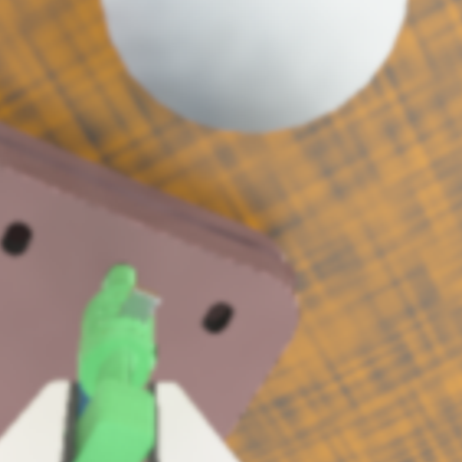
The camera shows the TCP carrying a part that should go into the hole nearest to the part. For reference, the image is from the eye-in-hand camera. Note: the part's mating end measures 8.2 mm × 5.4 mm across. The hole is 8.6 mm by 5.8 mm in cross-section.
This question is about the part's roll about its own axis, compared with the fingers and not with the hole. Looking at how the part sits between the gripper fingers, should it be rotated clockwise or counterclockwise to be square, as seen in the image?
Counterclockwise
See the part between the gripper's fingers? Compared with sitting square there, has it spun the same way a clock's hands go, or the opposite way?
It has spun the same way as a clock's hands, by 25°.
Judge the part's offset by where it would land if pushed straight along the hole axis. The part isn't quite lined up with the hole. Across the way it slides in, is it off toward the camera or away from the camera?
toward
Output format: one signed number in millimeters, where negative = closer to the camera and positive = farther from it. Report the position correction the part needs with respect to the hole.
4
